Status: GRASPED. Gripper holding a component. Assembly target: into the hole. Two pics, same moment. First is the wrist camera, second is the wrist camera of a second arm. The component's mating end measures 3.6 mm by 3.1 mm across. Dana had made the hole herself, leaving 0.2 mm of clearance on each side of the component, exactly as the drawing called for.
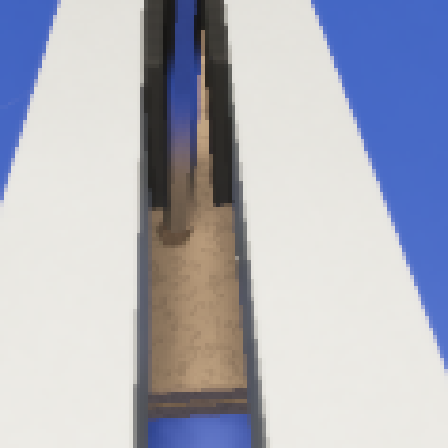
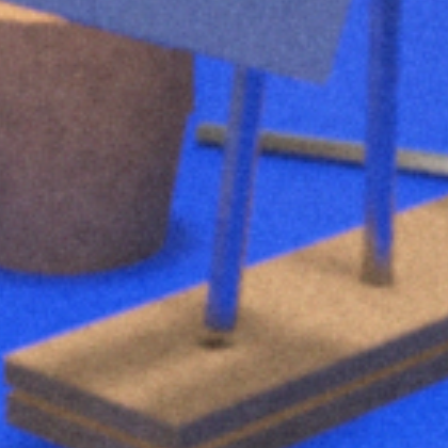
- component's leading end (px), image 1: (178, 221)
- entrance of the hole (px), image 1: (174, 229)
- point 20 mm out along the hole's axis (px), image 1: (169, 139)
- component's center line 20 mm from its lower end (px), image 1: (181, 108)
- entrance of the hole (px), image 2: (215, 343)
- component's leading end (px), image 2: (219, 328)
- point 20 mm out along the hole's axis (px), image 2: (214, 154)
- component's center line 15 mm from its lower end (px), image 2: (237, 186)
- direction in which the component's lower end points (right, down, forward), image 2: [-0.11, 0.91, 0.41]
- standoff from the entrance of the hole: 1.7 mm
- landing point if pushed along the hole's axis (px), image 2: (219, 343)
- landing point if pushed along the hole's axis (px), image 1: (178, 227)
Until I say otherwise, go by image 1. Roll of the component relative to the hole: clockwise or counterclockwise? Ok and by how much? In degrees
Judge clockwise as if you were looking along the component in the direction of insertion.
Unclear from this view: probably between 24.0 degrees clockwise and 5.0 degrees counterclockwise. A closer look or another angle would help.
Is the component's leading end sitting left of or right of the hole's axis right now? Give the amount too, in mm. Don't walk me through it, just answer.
right, 0.5 mm
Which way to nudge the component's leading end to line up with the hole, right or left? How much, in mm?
left, 0.5 mm
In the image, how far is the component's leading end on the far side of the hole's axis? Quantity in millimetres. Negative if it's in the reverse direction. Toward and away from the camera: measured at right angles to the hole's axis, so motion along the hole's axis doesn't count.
0.2
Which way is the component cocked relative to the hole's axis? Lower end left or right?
left
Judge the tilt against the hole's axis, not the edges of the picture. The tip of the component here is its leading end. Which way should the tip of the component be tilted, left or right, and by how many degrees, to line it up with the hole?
Right, 2.7 degrees
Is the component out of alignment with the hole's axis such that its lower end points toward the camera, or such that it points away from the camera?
toward
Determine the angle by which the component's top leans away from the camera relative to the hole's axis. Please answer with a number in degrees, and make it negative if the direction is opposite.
7.0
